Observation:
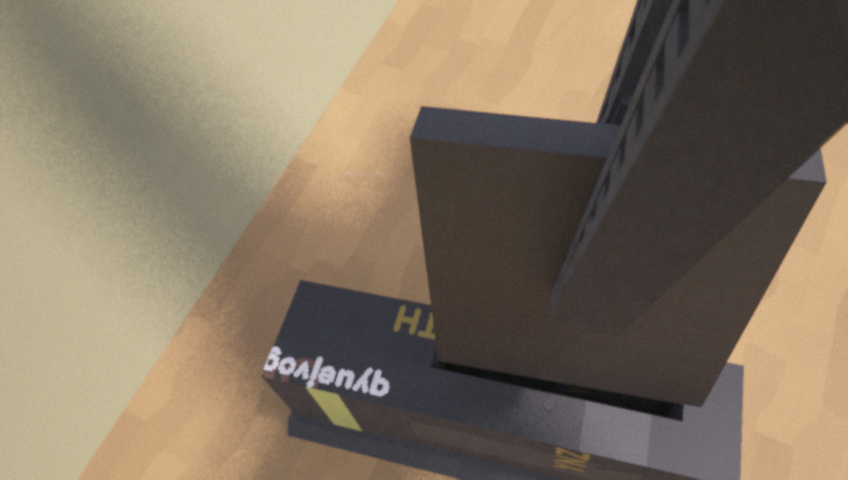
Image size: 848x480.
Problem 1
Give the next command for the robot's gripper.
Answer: Swing the grasped slat's tail end 7 degrees to the near side, pivoting on its leading end. Twist it 2 degrees clockwise, as seen from its tail end. Shift the grasped slat 2.2 mm left. Then slide it straight in.
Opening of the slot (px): (553, 377)
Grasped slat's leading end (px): (566, 369)
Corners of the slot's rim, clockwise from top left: (438, 337), (685, 387), (682, 421), (430, 367)
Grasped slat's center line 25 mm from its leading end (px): (578, 299)
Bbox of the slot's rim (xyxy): [430, 337, 685, 421]
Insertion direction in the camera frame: [0.12, 0.53, 0.84]
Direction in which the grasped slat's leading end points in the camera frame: [0.08, 0.63, 0.77]
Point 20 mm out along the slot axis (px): (558, 339)
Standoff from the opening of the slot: 6.1 mm
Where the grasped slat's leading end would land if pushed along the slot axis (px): (564, 379)
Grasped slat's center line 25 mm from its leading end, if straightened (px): (575, 315)
